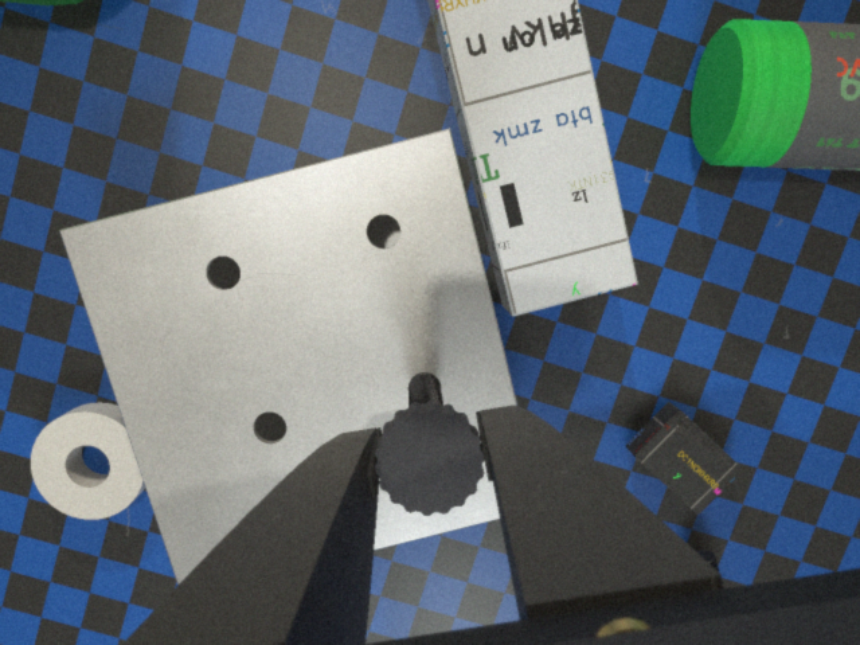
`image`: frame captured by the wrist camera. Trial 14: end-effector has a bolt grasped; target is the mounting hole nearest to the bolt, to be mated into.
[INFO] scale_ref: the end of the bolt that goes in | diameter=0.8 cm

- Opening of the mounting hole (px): [424, 388]
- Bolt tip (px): [424, 388]
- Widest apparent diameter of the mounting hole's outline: 33 px
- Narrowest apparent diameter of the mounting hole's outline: 32 px
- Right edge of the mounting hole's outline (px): [441, 388]
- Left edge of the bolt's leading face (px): [409, 388]
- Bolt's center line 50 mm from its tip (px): [429, 456]
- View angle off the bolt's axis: 14°
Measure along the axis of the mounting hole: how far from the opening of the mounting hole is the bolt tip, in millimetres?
Can't tell exactly from nearly end-on: roughly 0 to 13 mm. A look from the side would settle it.
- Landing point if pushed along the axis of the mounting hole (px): [424, 385]
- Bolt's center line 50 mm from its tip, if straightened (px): [429, 456]
